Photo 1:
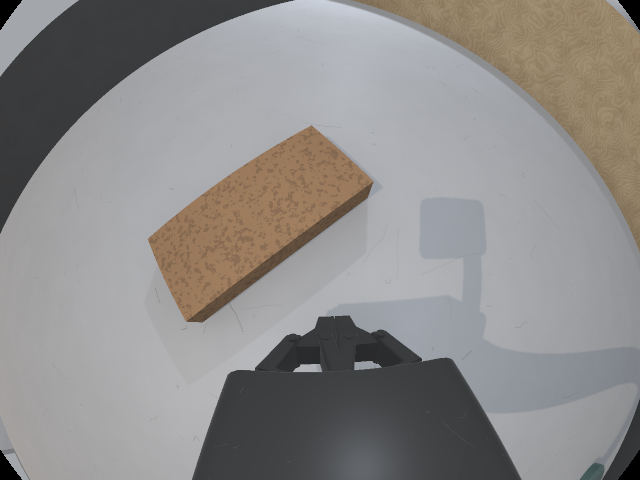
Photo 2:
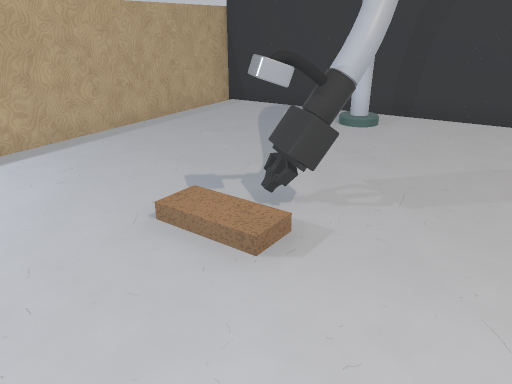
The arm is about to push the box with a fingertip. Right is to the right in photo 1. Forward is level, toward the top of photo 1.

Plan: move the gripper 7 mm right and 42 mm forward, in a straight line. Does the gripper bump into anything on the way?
No

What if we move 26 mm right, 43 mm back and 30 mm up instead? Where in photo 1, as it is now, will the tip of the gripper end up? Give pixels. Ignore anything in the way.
(396, 414)
